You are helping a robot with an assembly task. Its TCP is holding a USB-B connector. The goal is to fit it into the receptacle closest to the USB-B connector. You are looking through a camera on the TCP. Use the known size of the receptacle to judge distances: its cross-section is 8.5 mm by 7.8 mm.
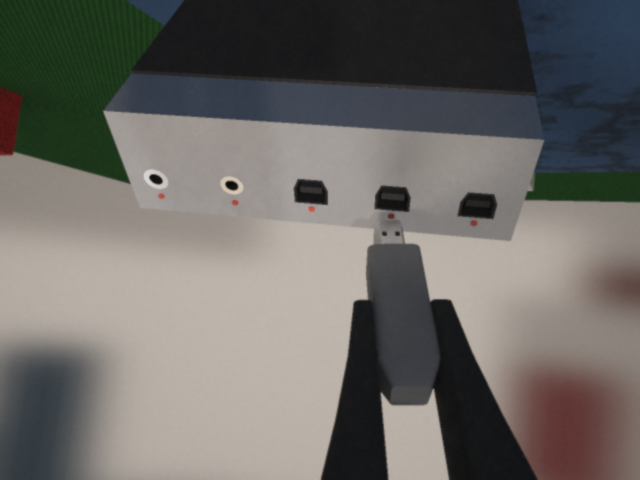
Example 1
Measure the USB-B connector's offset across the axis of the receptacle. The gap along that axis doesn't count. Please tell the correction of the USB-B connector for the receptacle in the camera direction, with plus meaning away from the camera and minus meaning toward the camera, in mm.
-6 mm
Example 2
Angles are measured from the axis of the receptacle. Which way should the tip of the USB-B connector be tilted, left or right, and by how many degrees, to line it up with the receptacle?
Right, 9 degrees
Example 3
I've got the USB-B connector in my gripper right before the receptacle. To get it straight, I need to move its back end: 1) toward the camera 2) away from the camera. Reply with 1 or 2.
2
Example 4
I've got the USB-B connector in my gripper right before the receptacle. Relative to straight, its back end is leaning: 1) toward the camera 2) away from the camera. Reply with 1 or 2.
1
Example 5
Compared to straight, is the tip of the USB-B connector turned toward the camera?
No
